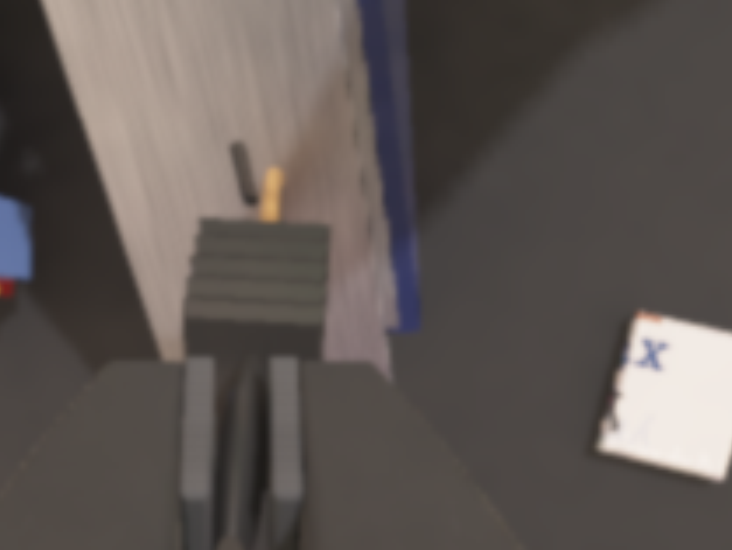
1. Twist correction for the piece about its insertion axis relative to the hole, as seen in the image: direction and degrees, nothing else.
counterclockwise 11°

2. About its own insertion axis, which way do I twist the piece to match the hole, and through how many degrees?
Counterclockwise, through 11 degrees.

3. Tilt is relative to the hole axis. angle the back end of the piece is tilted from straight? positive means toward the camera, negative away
+4°

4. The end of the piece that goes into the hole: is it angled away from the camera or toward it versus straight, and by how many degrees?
Away from the camera, 4°

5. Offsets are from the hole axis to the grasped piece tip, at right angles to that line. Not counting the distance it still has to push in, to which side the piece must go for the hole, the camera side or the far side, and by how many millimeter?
To the camera side, 2.3 mm.

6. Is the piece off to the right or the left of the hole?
It's off to the right.

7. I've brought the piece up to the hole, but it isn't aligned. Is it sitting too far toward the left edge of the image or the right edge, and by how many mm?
The right edge, 3.7 mm

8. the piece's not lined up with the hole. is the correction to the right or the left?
to the left
